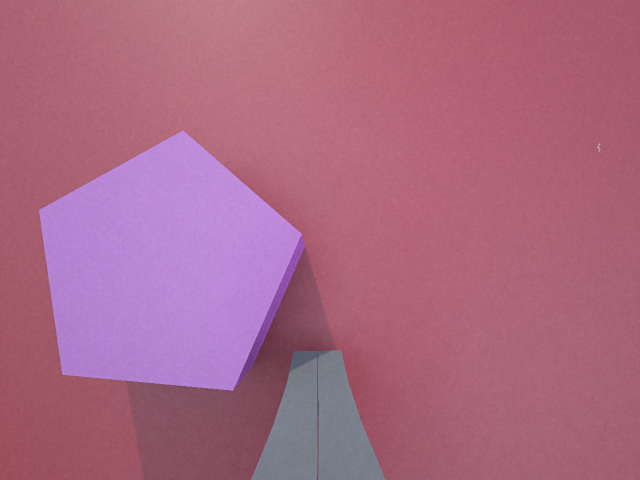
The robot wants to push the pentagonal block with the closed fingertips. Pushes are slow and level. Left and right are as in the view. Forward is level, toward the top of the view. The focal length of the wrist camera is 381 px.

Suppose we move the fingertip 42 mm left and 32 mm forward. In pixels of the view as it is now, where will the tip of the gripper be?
[182, 255]

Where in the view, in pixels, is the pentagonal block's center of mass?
[183, 267]

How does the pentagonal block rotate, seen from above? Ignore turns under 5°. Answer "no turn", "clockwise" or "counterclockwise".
no turn

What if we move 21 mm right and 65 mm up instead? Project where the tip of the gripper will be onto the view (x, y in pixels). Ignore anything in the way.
[477, 460]

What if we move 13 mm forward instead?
[317, 319]
